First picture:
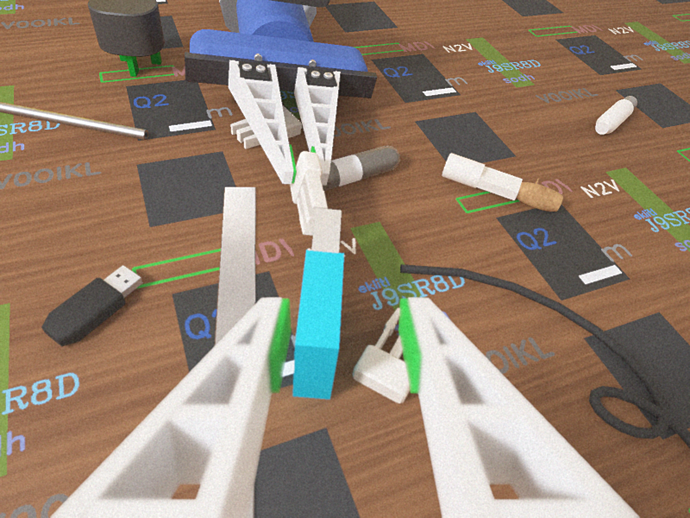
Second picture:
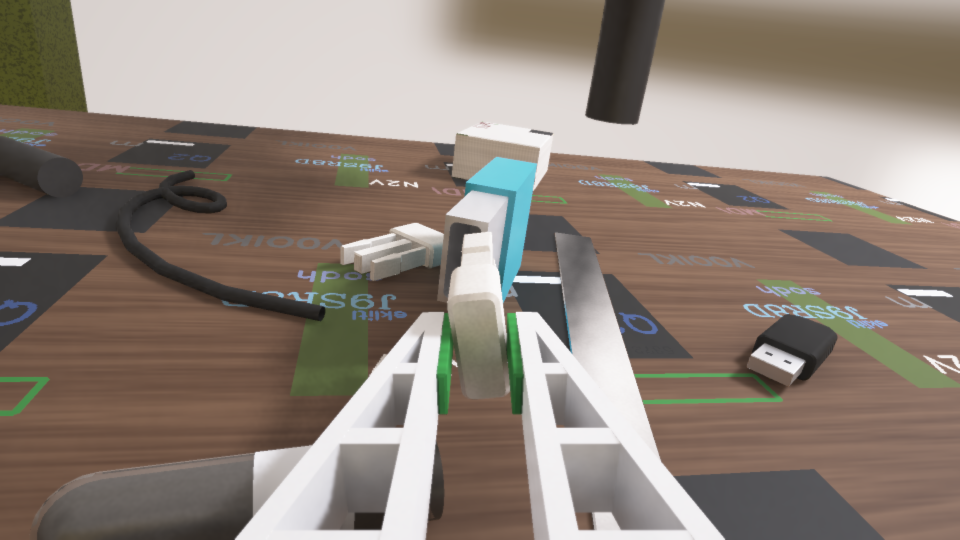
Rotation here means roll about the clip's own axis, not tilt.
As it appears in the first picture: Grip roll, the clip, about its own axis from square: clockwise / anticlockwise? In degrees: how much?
Clockwise, 7.1°

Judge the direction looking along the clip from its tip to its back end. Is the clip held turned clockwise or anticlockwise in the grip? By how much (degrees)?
Clockwise, 7.1°
